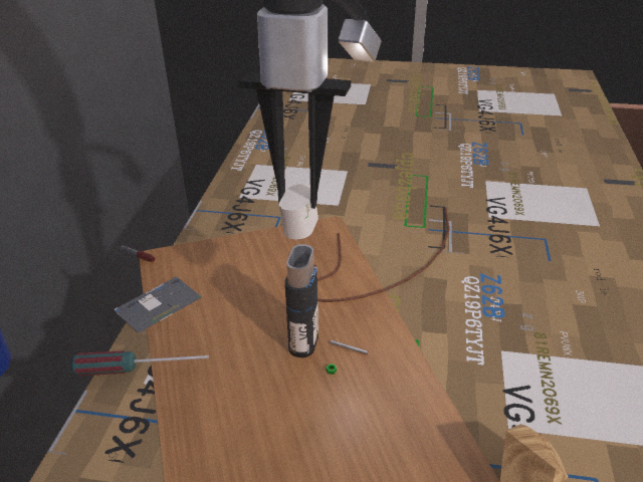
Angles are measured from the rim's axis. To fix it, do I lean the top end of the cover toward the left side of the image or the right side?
Right side
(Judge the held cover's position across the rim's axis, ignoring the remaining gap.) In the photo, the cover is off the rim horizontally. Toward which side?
The right side
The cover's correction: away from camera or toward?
Toward the camera.
